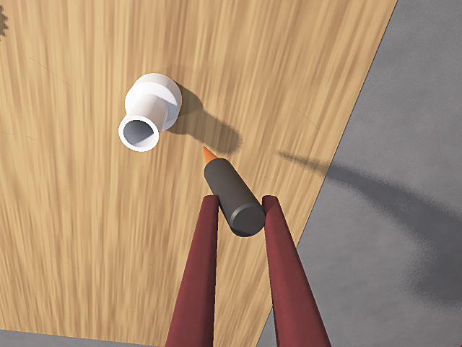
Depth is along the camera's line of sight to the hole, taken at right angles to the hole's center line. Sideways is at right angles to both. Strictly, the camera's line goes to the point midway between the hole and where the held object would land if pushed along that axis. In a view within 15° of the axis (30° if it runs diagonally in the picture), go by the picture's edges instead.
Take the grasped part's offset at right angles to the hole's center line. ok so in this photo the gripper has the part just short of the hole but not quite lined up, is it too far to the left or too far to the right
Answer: too far to the right

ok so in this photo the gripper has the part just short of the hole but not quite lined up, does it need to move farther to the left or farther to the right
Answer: farther to the left

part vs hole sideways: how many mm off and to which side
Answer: 38.1 mm, right

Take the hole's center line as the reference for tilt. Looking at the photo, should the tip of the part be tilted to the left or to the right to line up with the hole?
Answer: To the right.

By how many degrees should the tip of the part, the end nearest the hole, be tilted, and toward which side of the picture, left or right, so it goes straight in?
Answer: 12° to the right

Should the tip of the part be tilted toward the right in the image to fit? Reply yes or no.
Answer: yes

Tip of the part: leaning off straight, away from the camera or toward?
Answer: Away

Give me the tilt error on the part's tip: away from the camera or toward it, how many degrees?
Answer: Away from the camera, 13°
